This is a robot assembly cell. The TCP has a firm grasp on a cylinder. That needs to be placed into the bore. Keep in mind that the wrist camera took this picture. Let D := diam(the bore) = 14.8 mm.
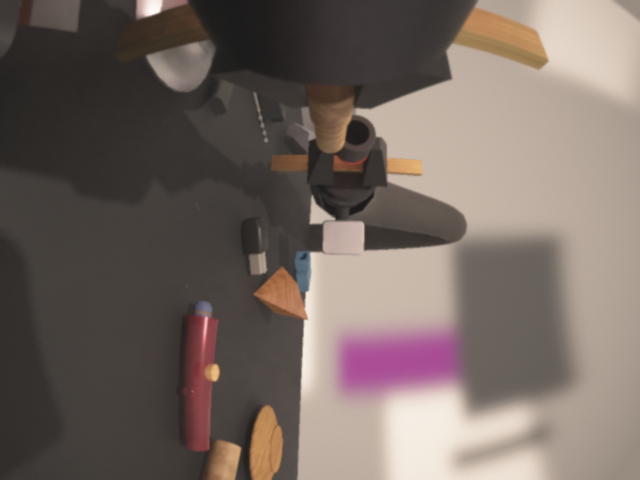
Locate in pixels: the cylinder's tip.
(330, 139)

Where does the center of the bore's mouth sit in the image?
(355, 132)

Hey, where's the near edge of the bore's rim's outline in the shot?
(354, 145)

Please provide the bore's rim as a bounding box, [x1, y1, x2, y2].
[341, 120, 369, 145]

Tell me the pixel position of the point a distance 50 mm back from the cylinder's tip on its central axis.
(330, 90)

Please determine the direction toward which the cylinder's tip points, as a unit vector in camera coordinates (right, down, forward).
[0.03, 0.00, 1.00]

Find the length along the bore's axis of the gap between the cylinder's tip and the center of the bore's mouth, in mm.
0.8 mm

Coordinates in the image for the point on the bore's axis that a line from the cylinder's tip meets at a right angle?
(355, 131)

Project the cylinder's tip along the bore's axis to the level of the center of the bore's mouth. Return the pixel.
(330, 140)

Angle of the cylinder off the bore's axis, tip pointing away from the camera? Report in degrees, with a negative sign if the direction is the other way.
0.6

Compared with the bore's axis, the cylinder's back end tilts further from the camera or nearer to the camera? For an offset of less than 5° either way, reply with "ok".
ok

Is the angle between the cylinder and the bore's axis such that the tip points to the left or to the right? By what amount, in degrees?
Left, 0.1°

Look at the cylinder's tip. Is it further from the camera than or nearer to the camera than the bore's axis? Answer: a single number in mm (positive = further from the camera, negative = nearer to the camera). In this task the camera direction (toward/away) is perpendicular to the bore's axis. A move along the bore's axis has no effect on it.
-6.5

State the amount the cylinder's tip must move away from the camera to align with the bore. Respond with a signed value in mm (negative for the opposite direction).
6.5
